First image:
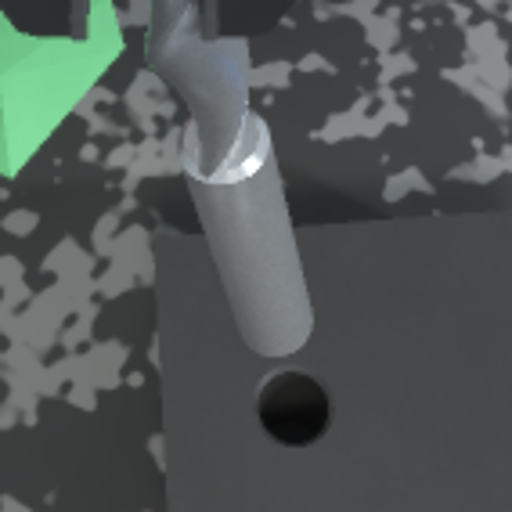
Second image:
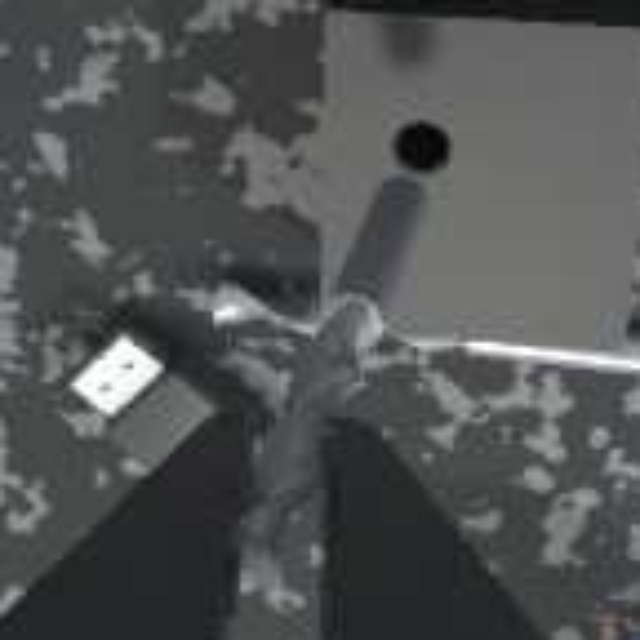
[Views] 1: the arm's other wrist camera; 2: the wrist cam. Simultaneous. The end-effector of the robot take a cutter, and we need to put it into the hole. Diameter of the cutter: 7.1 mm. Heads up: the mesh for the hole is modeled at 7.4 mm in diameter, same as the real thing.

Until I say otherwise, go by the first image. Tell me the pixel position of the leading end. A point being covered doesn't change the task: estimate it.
(276, 323)
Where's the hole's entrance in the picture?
(293, 405)
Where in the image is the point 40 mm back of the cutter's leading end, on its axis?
(206, 86)
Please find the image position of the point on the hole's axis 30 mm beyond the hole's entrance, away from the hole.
(297, 295)
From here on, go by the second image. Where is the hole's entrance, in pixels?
(421, 148)
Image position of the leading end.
(403, 198)
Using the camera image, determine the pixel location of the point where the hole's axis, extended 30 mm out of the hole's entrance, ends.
(409, 261)
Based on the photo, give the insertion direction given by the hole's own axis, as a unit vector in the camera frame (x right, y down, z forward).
[0.09, -0.47, 0.88]
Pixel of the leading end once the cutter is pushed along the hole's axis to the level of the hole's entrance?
(410, 134)
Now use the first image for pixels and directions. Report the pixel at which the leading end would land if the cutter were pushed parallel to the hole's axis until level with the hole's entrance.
(276, 386)
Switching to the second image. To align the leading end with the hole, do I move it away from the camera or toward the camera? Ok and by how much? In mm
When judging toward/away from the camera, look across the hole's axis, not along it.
away, 2.0 mm
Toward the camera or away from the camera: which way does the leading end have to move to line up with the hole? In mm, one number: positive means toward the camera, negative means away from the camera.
-2.0
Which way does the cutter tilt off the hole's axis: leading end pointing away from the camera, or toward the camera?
away
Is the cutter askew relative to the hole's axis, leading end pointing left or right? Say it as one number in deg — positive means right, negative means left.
7
